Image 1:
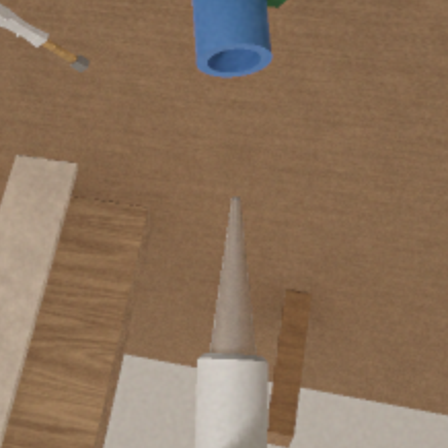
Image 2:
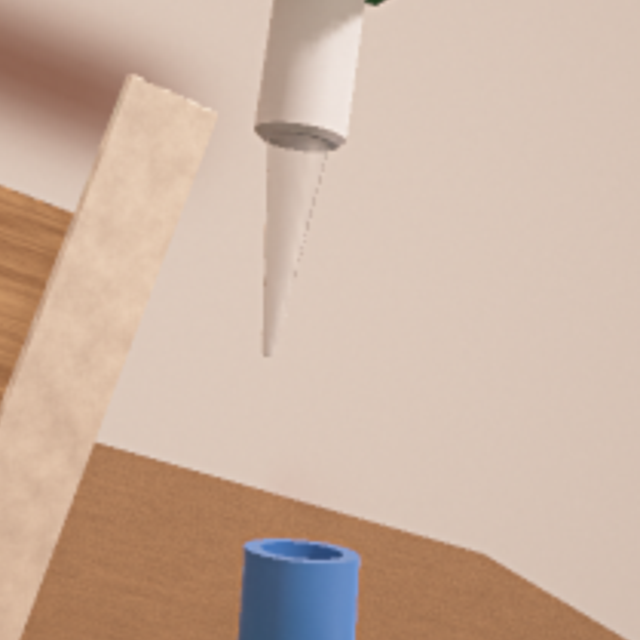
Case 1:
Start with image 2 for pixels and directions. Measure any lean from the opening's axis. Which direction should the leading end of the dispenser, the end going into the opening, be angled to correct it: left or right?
right

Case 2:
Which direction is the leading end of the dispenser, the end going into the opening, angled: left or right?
left

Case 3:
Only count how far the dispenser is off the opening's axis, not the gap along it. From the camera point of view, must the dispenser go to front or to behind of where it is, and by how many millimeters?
To front, 12.2 mm

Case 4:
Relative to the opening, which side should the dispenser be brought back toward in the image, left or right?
Right

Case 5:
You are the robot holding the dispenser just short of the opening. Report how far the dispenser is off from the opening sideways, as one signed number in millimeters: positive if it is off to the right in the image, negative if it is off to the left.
-5.9 mm

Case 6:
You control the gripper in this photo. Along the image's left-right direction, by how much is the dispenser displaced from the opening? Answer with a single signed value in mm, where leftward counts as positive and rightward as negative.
+5.9 mm

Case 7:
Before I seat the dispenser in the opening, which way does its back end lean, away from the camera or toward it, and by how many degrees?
Away from the camera, by 4 degrees.
